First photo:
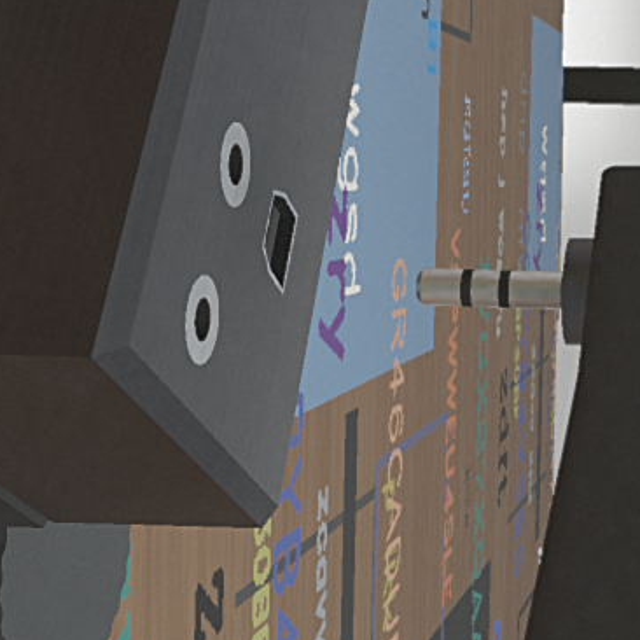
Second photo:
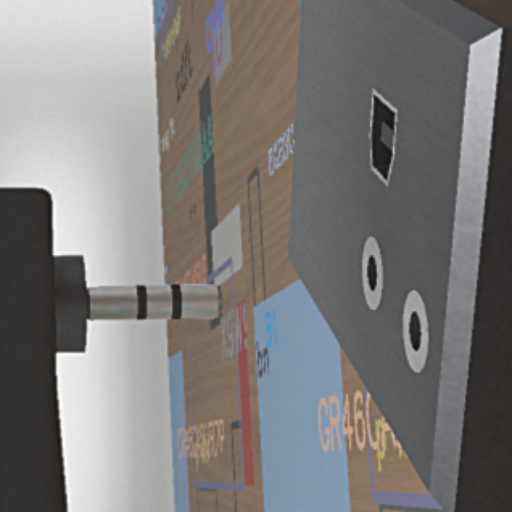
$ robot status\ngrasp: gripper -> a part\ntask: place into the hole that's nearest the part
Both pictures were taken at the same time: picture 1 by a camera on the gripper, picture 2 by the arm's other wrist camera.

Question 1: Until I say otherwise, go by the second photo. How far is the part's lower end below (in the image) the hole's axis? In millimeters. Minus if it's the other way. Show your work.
Tip at (220, 300), hole at (415, 331)
Gap along the axis ≈ 18.8 mm
Pushed straight in, it lands at (403, 296)
Its miss has a component of 35.0 px toward the top of the picture
Scale that way ≈ 9.89 px/mm
Offset = 35.0 / 9.89 = 3.5 mm
So: -3.5

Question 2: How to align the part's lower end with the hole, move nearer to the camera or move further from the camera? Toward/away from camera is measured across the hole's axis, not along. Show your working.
The second photo: tip at (220, 300), hole at (415, 331)
The first photo: tip at (418, 286), hole at (202, 319)
Let g be the gap along the axis, d the offset away from the second photo's camera, and s the offset downward in the second photo
s ≈ -3.5 mm
In the second photo it looks 19.1 mm out along the axis: 0.96 g + 0.29 d = 19.1
In the first photo it looks -3.6 mm across the axis (down is positive): -1.0 d = -3.6
Solving: g = 18.8 mm, d = 3.6 mm
So: nearer

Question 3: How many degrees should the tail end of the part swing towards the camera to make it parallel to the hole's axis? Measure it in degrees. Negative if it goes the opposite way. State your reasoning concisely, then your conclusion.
If it were straight, the part would be seen about 81° from end-on
It's seen about 80° from end-on
Its tail end leans 81 - 80 = 1° nearer to the camera, so its tip points further from the camera
So: -1
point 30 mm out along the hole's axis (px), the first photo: (530, 328)
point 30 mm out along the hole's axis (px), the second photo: (115, 338)
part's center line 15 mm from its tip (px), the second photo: (73, 303)
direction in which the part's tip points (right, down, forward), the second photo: [1.00, -0.02, 0.04]
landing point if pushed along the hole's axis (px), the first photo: (218, 280)
